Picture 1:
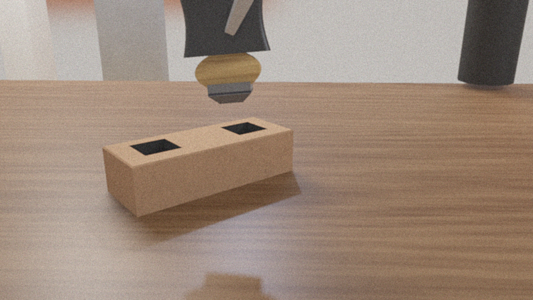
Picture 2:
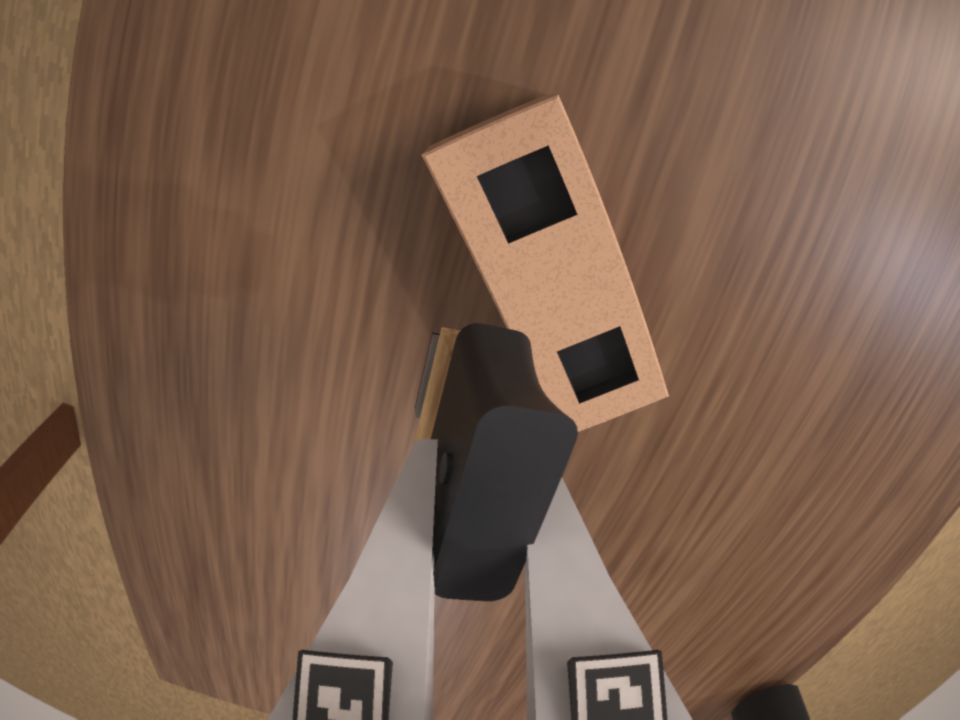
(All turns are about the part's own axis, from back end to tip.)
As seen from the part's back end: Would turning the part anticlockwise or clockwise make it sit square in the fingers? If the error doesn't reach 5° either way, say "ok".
anticlockwise
